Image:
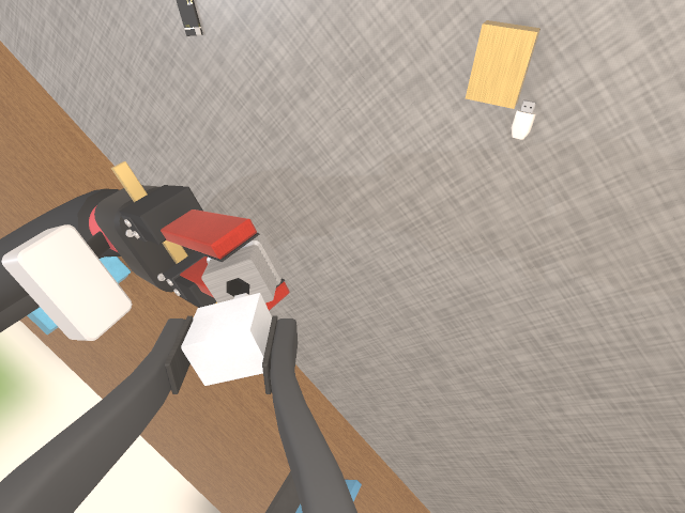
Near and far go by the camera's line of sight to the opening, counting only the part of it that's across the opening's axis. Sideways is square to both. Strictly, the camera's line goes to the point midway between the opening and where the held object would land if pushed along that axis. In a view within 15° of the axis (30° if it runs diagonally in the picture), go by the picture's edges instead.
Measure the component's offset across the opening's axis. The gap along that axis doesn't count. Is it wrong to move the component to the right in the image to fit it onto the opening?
Yes
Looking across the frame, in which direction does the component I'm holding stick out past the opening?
To the right.
